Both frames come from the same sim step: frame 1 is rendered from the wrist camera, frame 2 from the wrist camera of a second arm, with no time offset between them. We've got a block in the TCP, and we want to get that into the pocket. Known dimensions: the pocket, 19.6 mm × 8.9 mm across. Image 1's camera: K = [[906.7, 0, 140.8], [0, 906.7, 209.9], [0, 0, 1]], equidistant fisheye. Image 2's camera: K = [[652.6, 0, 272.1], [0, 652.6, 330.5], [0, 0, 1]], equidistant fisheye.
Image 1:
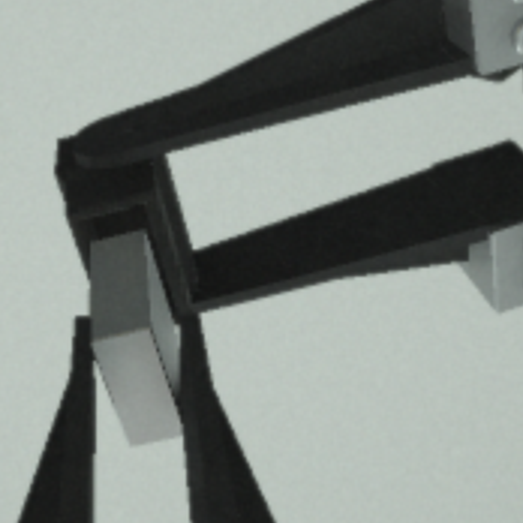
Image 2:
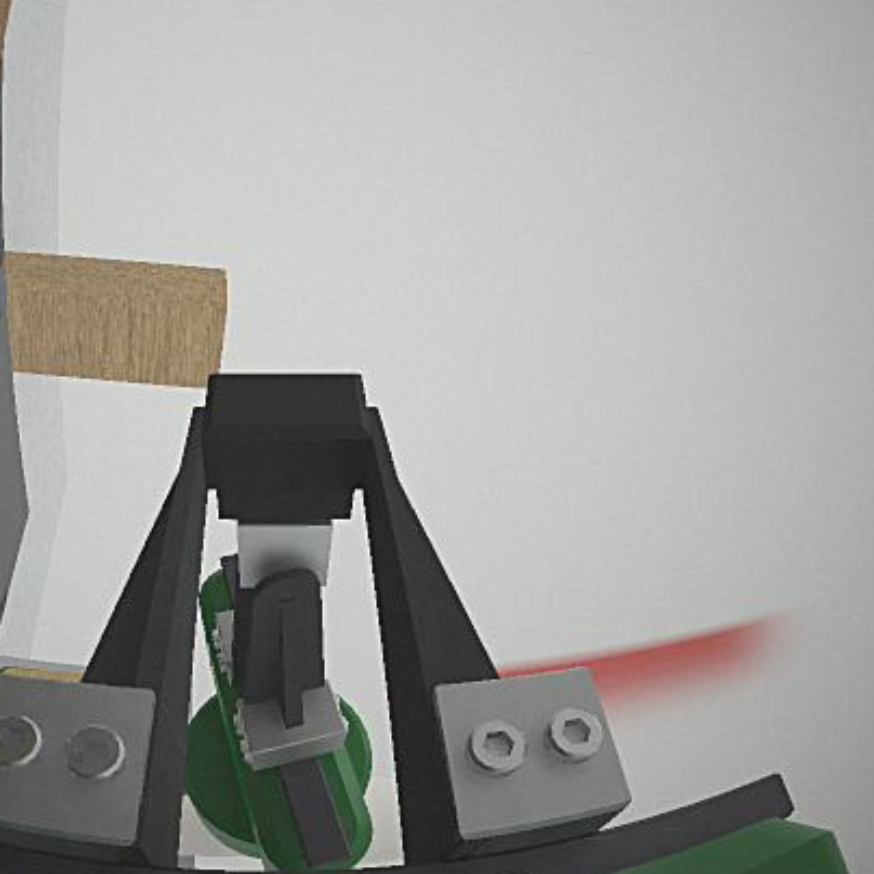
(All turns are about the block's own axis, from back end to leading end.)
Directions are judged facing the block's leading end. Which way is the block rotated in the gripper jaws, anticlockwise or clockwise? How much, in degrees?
clockwise, 15°
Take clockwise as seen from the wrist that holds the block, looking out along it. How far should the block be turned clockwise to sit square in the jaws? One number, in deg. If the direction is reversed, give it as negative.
15
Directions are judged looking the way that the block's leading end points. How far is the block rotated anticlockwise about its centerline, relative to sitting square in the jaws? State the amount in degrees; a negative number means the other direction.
15
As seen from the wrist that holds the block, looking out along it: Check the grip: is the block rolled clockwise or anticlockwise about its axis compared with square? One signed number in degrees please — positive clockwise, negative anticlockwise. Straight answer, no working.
-15
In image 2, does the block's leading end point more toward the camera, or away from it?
toward
